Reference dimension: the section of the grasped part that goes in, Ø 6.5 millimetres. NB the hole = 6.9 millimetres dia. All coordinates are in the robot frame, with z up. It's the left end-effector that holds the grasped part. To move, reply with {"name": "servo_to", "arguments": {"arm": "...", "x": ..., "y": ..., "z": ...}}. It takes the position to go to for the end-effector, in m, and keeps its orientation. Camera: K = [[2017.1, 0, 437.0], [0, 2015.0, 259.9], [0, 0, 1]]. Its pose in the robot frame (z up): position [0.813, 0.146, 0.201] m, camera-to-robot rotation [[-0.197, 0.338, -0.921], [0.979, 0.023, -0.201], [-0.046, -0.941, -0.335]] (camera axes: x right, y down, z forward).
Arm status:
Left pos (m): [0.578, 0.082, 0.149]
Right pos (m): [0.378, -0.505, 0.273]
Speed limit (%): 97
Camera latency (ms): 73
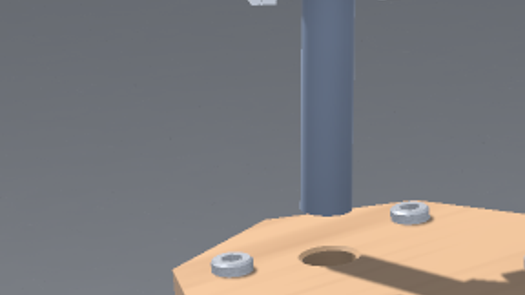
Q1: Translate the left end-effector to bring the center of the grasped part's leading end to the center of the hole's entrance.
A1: {"name": "servo_to", "arguments": {"arm": "left", "x": 0.578, "y": 0.082, "z": 0.143}}

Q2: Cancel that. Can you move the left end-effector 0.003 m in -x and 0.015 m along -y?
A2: {"name": "servo_to", "arguments": {"arm": "left", "x": 0.575, "y": 0.067, "z": 0.149}}
